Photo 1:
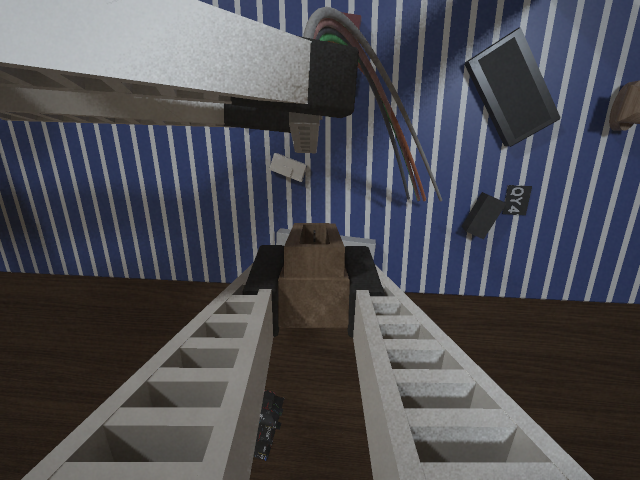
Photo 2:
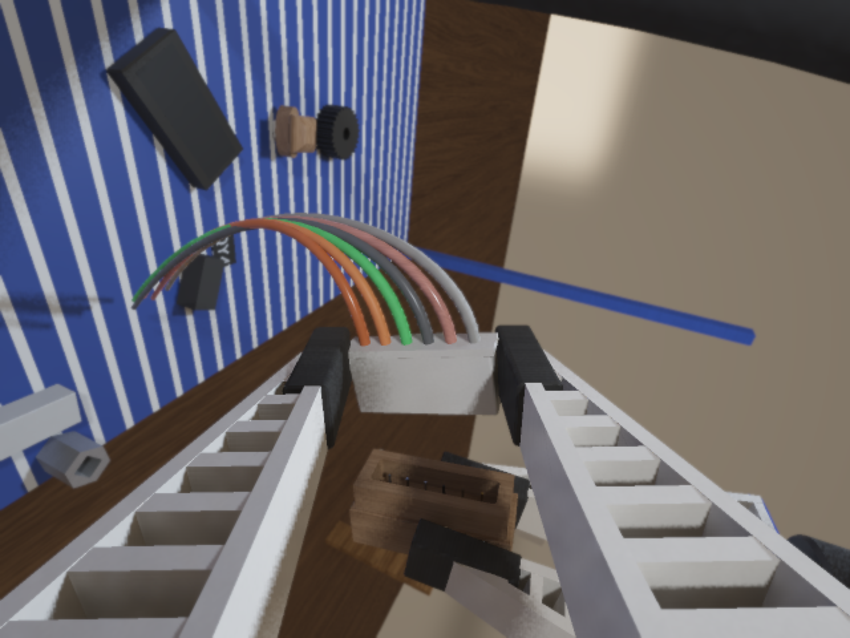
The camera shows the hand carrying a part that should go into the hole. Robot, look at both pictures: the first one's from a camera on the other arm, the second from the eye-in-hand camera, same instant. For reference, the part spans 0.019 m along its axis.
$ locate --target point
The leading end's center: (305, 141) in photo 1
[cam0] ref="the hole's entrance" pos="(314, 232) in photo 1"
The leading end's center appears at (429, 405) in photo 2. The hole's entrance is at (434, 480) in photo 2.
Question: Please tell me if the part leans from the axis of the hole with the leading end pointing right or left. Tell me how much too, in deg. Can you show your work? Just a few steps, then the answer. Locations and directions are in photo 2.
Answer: Leading end at (429, 405)
10 mm back along its center line: (423, 373)
If it were straight, that would be at (428, 374)
The difference has a component of 5.1 px left
At about 3.74 px/mm, that's 5.1 / 3.74 = 1.4 mm
Its back end leans asin(1.4 / 10) = 8° that way, so its leading end points right
Answer: 8° right
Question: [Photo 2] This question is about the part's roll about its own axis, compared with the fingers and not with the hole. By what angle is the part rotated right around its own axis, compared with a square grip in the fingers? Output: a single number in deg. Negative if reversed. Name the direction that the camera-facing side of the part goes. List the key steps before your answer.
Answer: Across its leading end, its midline runs from (365, 404) to (500, 406)
Square in the fingers, that would run from (360, 415) to (499, 395)
So it's rolled about 16° left
Answer: -16
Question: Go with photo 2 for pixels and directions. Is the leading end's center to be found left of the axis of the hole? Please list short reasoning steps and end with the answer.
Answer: Leading end at (429, 405), hole at (434, 480)
Gap along the axis ≈ 31.0 mm
Pushed straight in, it lands at (431, 488)
Its miss has a component of 3.2 px left
Scale that way ≈ 3.24 px/mm
Offset = 3.2 / 3.24 = 1.0 mm
Answer: Yes
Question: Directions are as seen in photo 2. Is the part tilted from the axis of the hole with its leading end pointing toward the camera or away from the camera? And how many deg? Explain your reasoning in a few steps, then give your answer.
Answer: Leading end at (429, 405)
10 mm back along its center line: (423, 373)
If it were straight, that would be at (428, 374)
The difference has a component of 1.1 px away from the camera
At about 2.01 px/mm, that's 1.1 / 2.01 = 0.5 mm
Its back end leans asin(0.5 / 10) = 3° that way, so its leading end points toward the camera
Answer: 3° toward
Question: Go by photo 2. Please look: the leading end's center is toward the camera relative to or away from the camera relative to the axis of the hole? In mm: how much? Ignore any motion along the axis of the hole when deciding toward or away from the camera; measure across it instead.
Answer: 3.4 mm toward
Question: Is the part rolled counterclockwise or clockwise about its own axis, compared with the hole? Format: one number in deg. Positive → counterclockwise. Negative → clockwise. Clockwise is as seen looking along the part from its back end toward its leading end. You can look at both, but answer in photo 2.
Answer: +1
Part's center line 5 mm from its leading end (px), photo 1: (305, 125)
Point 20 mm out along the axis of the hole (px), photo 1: (315, 174)
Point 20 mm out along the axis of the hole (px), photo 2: (433, 428)
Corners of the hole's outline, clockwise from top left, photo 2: (380, 458), (500, 481), (496, 504), (369, 478)
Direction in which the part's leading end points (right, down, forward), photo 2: [0.16, 0.91, 0.37]
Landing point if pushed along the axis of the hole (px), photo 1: (304, 232)
